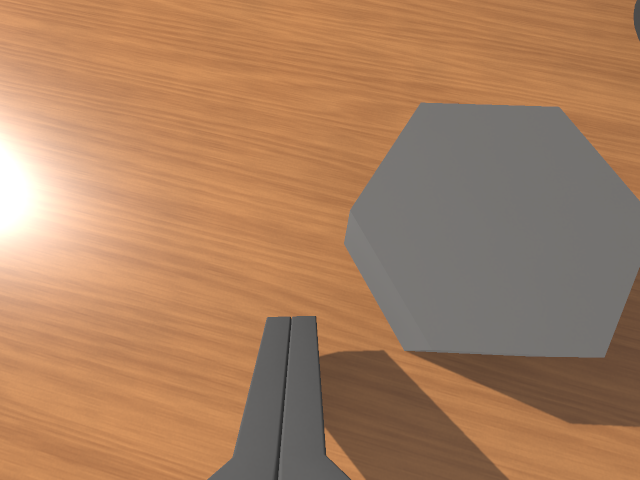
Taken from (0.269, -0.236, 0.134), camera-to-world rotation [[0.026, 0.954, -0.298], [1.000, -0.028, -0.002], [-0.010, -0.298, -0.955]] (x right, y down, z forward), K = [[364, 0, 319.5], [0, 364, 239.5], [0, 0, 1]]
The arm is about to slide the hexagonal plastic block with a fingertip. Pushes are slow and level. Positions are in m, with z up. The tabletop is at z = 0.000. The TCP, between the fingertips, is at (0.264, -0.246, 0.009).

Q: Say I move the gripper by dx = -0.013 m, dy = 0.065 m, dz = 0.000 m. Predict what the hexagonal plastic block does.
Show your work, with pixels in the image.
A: The push goes from (293, 341) to (482, 297).
In the image, it goes mostly right.
The center of mass is at (478, 234). Projected to the push's height, it's at (468, 241).
The push's line passes below the center of mass.
Pushing right, below the center of mass, turns it counterclockwise.
Answer: It slides, and turns counterclockwise by about 25° (seen from above).

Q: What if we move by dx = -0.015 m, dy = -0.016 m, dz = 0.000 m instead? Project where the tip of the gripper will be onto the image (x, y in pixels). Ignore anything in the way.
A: (246, 298)
